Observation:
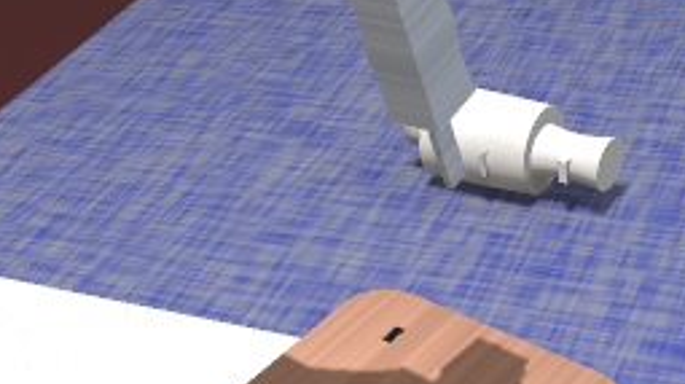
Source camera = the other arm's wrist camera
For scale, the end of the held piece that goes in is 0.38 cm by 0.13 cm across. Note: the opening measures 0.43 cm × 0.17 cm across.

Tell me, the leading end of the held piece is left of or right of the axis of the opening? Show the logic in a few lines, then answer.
Leading end at (456, 180), opening at (393, 334)
Gap along the axis ≈ 30.5 mm
Pushed straight in, it lands at (453, 338)
Its miss has a component of 59.8 px right
Scale that way ≈ 6.18 px/mm
Offset = 59.8 / 6.18 = 9.7 mm
=> Right
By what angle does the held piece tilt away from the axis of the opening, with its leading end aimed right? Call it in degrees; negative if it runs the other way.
15
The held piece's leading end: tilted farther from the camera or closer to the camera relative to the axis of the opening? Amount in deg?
Farther, 9 degrees
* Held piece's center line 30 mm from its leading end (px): (405, 21)
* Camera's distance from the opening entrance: 24.7 cm
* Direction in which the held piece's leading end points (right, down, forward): [0.30, 0.70, 0.64]
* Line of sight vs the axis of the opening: 51 degrees
